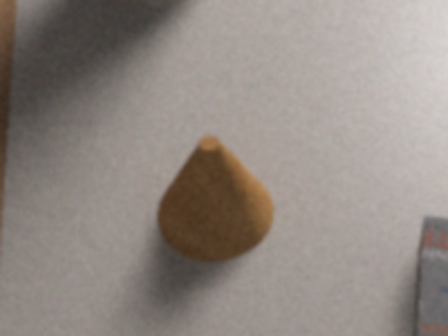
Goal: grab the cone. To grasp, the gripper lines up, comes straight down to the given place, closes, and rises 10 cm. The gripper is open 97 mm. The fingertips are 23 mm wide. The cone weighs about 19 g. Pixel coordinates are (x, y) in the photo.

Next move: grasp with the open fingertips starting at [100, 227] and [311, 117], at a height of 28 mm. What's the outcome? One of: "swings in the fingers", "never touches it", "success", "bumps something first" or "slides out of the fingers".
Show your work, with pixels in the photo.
Way in: clear.
The fingers overlap it by 16 mm from their tips.
Width at the pads: 21 mm
Once gripped, the pads press on it about 25° from head-on.
Weight: about 19 g
Center of mass: [213, 193], 0 mm horizontally from the middle of where it's gripped
The pads can hold that.
Answer: success
